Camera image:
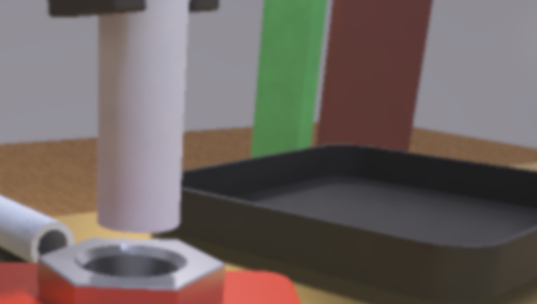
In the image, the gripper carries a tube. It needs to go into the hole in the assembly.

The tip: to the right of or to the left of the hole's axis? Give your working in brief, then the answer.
Tip at (137, 222), hole at (130, 260)
Gap along the axis ≈ 8.5 mm
Pushed straight in, it lands at (136, 261)
Its miss has a component of 5.9 px right
Scale that way ≈ 4.65 px/mm
Offset = 5.9 / 4.65 = 1.3 mm
Answer: Right
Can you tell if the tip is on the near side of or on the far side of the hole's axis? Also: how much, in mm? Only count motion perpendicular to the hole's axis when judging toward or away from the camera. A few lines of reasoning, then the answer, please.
Tip at (137, 222), hole at (130, 260)
Gap along the axis ≈ 8.5 mm
Pushed straight in, it lands at (136, 261)
Its miss has a component of 1.1 px to the near side
Scale that way ≈ 1.35 px/mm
Offset = 1.1 / 1.35 = 0.8 mm
Answer: 0.8 mm to the near side
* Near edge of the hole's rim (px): (130, 274)
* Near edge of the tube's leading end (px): (137, 233)
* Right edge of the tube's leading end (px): (178, 223)
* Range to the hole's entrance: 18.2 cm
